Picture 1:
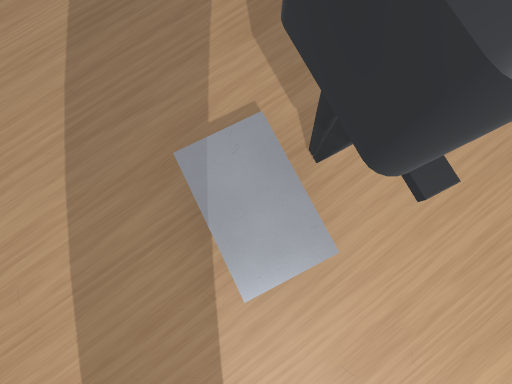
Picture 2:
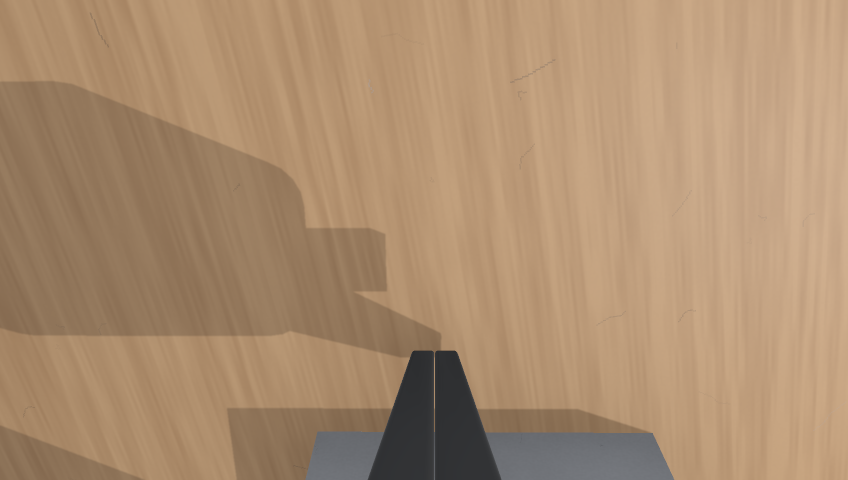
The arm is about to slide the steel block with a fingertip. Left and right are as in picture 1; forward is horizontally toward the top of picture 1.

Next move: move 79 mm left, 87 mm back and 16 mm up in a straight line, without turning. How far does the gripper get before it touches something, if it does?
About 22 mm
